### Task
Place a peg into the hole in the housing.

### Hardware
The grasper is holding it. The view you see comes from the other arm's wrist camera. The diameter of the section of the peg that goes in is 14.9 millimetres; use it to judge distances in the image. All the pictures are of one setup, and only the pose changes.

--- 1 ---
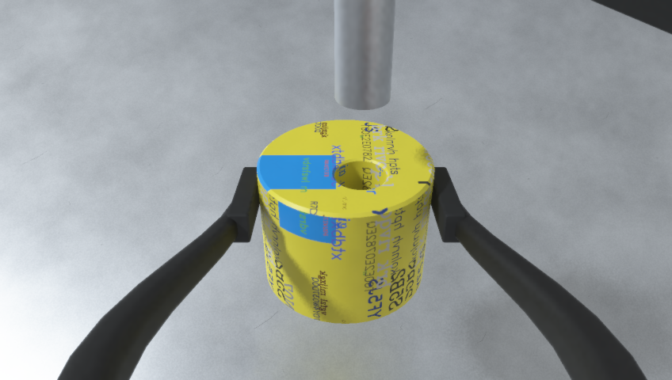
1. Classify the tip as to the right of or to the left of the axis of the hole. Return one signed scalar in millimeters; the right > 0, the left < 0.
0
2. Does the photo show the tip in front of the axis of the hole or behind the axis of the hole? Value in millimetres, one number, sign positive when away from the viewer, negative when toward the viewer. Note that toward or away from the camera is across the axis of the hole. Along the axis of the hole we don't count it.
0
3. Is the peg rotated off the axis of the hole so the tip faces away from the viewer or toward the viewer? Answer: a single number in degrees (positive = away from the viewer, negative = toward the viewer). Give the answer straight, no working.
0
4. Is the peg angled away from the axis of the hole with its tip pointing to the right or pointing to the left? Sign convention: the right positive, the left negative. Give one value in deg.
0

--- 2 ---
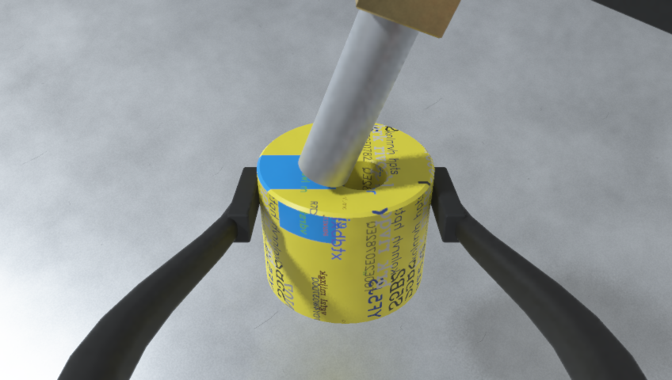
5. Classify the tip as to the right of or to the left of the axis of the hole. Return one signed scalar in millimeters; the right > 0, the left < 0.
-11
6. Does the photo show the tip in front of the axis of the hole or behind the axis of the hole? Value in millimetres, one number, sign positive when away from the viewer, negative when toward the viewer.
-5
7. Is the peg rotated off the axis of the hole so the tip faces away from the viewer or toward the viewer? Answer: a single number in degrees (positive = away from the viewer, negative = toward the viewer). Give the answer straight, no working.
3
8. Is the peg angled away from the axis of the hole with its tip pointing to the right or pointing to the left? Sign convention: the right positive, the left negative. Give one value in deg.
-20

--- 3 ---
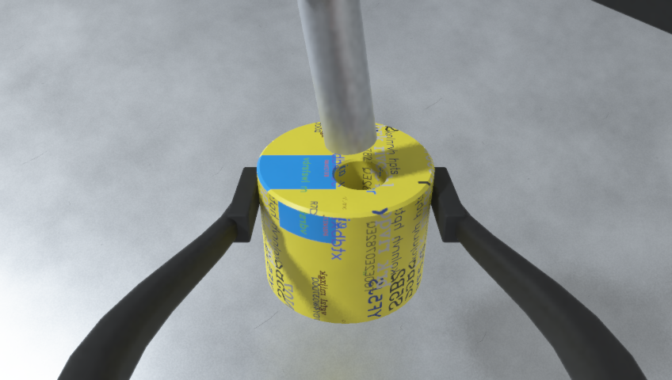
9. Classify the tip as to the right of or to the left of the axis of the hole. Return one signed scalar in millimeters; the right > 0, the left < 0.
-3
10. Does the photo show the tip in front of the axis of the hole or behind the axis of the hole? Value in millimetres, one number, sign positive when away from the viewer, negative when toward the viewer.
1
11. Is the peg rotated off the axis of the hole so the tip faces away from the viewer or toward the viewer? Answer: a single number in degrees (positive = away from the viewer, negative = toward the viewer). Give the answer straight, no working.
3
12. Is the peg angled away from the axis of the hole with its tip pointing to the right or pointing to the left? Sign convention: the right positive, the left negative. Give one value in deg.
8

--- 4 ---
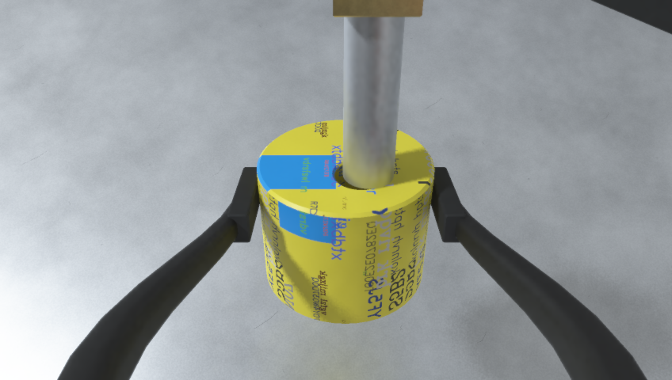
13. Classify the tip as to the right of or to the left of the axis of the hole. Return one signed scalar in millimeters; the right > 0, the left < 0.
2
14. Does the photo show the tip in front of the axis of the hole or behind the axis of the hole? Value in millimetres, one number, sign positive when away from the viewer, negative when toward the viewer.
0
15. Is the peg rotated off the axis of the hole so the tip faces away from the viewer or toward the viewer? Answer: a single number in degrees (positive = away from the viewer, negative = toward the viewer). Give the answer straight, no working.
0
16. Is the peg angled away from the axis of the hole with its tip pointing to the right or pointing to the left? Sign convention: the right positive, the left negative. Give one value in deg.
0

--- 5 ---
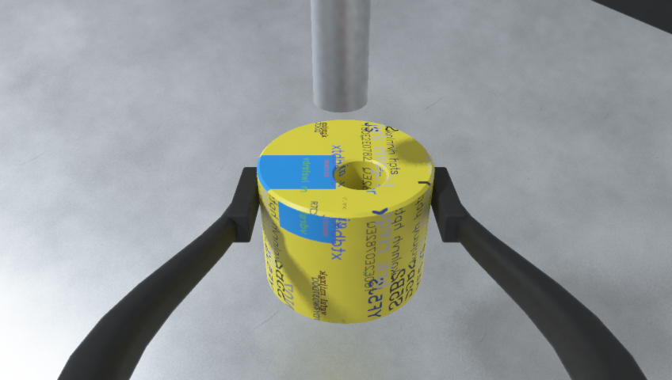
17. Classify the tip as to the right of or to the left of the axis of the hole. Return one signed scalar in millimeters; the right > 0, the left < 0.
-6
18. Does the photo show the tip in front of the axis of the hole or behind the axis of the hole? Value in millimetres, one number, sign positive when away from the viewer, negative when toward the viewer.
3
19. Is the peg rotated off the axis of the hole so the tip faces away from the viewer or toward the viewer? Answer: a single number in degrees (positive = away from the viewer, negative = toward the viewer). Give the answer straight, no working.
0
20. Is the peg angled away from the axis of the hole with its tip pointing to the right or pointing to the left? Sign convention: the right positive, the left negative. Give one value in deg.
0

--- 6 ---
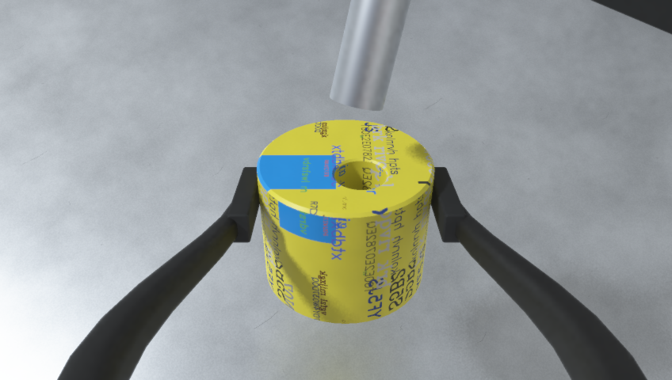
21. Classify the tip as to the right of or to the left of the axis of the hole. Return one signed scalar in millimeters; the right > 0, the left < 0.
-2
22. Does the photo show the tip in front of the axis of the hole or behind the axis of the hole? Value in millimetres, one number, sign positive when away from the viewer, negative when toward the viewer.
1
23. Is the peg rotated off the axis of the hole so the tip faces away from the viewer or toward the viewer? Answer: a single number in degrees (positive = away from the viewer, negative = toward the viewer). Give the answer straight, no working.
-17
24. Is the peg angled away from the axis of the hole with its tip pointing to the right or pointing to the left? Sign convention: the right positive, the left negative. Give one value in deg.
-12

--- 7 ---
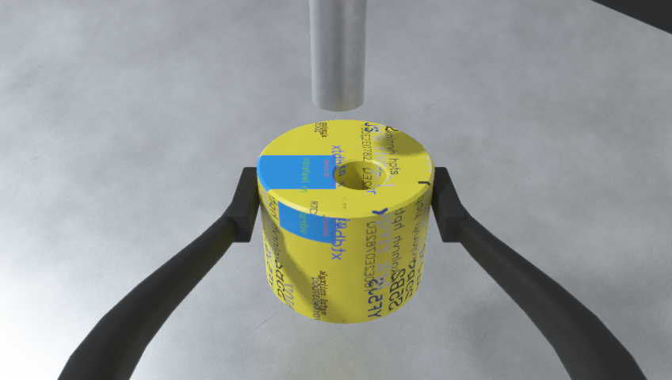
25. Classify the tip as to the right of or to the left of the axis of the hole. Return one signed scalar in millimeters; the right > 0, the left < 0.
-7
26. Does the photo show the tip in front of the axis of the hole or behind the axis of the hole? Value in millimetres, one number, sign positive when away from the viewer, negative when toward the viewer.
9
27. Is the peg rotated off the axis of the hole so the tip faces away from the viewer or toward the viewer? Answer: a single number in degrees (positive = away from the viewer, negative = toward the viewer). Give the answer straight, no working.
0
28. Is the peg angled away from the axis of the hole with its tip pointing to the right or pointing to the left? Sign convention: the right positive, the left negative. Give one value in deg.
0

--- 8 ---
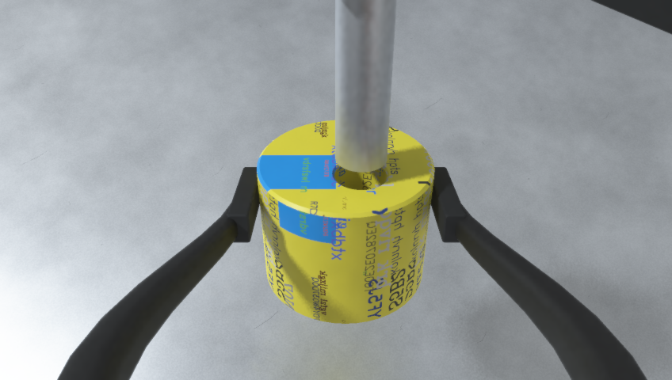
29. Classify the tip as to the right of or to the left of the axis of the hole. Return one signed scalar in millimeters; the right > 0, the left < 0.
0
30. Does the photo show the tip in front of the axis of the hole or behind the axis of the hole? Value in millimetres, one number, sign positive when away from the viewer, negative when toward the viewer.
0
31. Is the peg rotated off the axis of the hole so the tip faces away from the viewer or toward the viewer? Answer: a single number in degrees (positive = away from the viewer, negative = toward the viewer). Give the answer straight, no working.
0
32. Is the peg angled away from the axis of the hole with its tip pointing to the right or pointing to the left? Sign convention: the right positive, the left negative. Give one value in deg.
0
